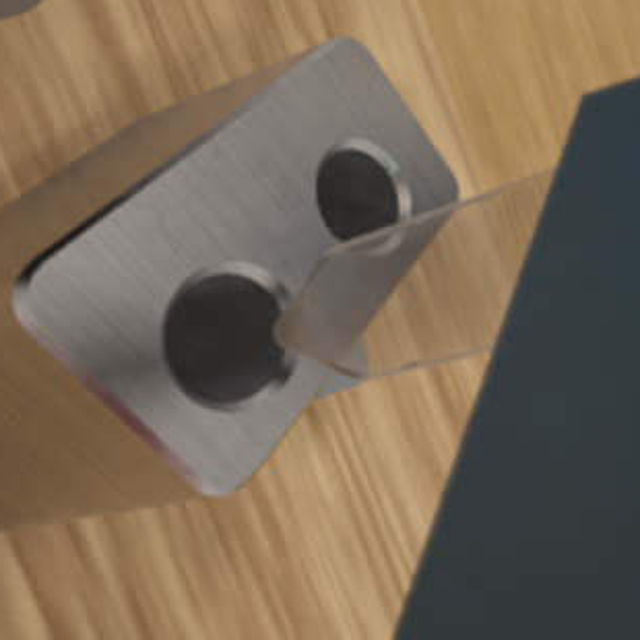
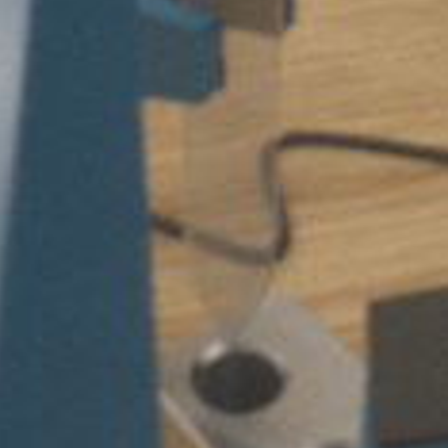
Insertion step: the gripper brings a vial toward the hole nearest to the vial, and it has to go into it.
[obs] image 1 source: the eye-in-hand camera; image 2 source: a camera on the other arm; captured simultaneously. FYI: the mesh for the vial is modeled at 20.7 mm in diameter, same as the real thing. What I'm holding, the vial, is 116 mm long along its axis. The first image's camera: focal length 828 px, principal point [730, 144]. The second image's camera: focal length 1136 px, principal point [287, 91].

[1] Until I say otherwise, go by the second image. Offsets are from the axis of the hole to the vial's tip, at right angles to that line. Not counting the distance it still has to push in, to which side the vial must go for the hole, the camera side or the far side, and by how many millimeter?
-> To the camera side, 1 mm.
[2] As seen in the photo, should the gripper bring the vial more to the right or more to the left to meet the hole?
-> It should bring it more to the right.
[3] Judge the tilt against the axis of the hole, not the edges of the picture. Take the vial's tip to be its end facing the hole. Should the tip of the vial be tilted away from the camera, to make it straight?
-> Yes
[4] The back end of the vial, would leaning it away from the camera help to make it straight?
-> No
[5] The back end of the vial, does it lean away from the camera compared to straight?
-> Yes
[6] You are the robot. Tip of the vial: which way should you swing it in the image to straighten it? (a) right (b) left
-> a
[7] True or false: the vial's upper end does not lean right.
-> false
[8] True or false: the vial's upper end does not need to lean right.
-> true
